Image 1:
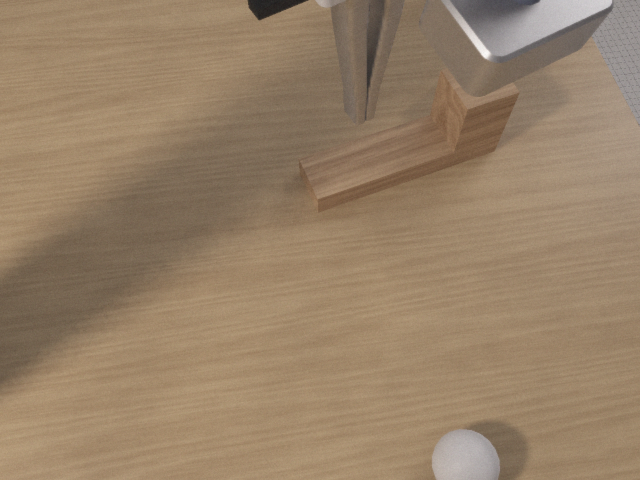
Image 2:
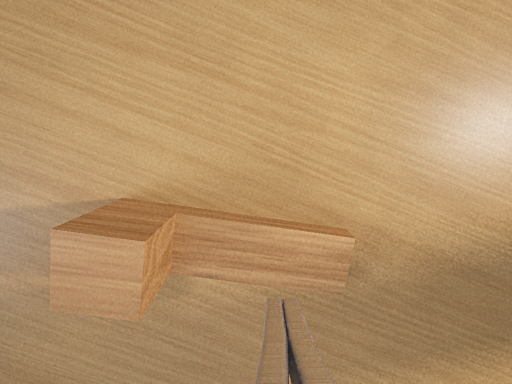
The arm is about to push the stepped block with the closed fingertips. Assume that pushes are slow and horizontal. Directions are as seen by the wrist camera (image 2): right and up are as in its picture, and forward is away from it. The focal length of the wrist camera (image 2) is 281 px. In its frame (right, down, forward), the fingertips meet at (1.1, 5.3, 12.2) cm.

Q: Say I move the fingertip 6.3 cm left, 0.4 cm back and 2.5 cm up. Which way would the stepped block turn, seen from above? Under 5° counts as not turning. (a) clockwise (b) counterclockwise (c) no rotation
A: c

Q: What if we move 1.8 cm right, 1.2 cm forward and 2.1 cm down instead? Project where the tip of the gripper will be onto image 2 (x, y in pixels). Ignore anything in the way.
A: (316, 347)

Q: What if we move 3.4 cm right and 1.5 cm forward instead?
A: (349, 300)

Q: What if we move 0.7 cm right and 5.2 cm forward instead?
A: (285, 277)

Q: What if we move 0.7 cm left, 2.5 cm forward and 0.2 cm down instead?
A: (263, 297)

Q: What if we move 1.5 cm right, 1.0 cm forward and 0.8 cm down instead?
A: (312, 322)

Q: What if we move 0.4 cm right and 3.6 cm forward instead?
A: (283, 286)

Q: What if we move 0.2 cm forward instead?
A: (281, 311)
